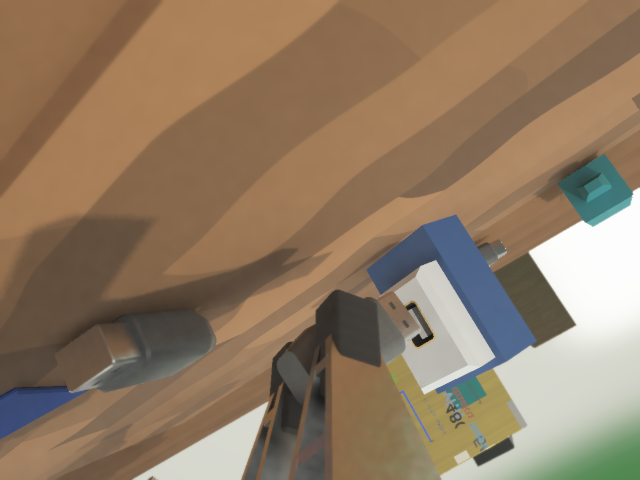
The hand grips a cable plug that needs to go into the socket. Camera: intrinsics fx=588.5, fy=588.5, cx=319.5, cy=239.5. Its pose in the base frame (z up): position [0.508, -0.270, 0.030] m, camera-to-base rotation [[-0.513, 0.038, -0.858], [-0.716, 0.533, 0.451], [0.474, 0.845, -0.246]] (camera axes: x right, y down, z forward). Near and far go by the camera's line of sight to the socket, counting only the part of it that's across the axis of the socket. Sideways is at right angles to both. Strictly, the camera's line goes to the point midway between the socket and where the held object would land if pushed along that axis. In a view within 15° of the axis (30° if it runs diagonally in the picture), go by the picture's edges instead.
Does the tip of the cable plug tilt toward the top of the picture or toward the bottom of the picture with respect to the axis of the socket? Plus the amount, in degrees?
4 deg up

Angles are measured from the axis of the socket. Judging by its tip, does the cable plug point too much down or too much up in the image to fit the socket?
up

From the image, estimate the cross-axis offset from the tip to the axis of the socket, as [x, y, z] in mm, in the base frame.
[-6.4, 19.3, 1.5]

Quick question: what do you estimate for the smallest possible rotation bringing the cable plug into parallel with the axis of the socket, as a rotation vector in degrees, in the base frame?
[-1, 4, 0]

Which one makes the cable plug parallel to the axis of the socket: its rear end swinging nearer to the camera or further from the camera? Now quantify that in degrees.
0 deg

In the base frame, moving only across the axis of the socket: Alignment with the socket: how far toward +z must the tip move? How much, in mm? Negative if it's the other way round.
1.5

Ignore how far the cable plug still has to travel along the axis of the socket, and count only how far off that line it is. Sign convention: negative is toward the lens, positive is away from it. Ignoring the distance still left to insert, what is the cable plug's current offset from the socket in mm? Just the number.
-20.1

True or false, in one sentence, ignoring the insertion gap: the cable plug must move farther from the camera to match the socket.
True, it must move farther from the camera.

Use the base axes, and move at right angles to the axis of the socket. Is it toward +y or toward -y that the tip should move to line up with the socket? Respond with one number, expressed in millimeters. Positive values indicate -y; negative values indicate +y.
-19.3

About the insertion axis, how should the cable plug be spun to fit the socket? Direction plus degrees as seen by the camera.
CW 5°

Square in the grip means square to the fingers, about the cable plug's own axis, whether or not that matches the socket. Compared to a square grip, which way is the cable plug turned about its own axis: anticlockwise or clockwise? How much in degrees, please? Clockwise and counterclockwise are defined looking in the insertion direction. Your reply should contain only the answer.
2 deg clockwise

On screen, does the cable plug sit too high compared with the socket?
Yes

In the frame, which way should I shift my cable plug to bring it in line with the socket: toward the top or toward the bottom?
bottom

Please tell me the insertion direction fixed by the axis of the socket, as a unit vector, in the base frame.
[-0.95, -0.31, 0.00]
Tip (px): (398, 317)
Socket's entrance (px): (415, 324)
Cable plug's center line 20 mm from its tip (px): (336, 354)
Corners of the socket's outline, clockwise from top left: (395, 312), (413, 300), (435, 337), (416, 348)
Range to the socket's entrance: 16.1 cm
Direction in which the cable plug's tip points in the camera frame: [0.68, -0.26, 0.68]
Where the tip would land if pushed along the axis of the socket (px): (464, 286)
